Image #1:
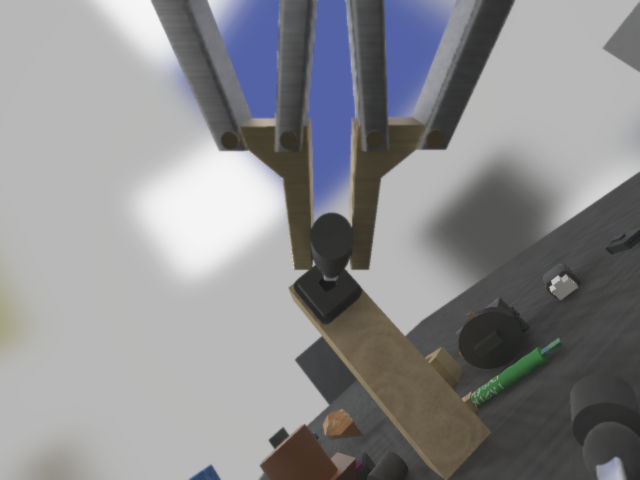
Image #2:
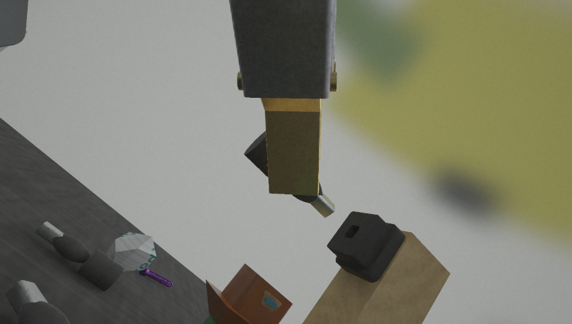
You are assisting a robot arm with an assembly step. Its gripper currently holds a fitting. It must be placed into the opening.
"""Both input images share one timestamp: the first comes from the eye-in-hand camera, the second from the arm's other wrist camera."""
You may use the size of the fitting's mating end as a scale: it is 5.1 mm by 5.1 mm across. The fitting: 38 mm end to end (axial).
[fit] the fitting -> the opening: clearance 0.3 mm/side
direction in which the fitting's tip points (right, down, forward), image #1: [0.02, 0.37, 0.93]
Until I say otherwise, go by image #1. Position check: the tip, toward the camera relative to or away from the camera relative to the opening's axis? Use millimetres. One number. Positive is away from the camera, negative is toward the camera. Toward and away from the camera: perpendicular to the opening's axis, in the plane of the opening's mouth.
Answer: 0.0
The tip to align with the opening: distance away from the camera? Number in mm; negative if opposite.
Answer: 0.0
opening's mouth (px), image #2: [351, 231]
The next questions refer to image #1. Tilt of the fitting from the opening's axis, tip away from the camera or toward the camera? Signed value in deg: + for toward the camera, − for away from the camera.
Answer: 0
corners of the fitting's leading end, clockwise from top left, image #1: [323, 267], [337, 267], [337, 280], [323, 280]
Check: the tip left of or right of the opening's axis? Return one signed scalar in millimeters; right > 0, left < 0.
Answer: 1.1
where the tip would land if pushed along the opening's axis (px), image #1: [330, 283]
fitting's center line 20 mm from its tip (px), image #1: [331, 256]
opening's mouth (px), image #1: [327, 283]
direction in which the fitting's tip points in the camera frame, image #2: [0.69, 0.68, 0.25]
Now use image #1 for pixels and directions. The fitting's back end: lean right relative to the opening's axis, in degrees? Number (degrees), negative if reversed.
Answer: 0
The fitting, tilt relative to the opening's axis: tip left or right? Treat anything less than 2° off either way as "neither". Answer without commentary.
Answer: neither
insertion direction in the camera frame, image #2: [0.69, 0.68, 0.25]
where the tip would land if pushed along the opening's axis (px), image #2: [352, 233]
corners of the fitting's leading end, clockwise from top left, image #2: [324, 211], [334, 203], [335, 211], [324, 218]
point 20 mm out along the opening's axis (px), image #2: [317, 197]
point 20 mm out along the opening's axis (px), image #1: [327, 268]
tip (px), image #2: [329, 211]
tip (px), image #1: [330, 273]
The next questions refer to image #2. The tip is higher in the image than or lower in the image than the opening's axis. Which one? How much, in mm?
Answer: lower, 0.4 mm
